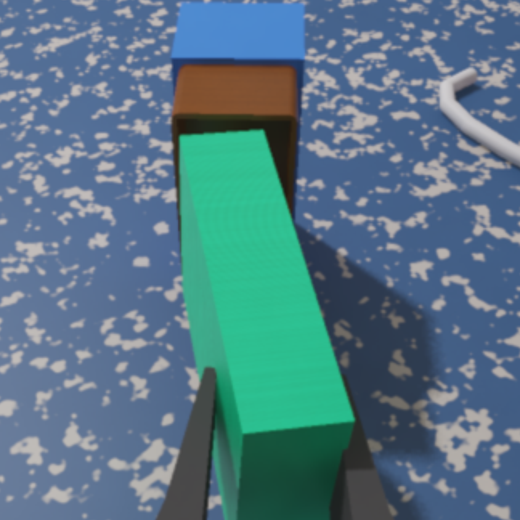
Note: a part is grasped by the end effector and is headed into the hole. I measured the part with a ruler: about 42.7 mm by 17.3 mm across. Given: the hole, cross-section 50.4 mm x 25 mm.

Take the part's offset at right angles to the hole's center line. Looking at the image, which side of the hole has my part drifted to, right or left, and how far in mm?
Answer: Left, 3.5 mm

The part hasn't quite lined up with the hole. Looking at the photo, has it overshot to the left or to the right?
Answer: It has overshot to the left.

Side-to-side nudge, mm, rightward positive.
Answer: 3.5 mm

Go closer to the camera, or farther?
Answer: Farther.

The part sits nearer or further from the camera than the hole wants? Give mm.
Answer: Nearer, 7.8 mm.

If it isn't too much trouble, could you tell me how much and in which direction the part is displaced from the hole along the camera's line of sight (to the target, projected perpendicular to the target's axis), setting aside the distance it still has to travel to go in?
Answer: 7.8 mm toward the camera

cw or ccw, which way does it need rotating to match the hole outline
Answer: ccw

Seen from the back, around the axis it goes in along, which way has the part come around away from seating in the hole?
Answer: Clockwise

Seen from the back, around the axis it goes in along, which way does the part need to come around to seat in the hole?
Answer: Counterclockwise

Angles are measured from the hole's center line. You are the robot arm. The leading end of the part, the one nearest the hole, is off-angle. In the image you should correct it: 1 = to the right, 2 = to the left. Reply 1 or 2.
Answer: 1

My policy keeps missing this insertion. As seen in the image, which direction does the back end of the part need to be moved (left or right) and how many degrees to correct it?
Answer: Left, 12 degrees
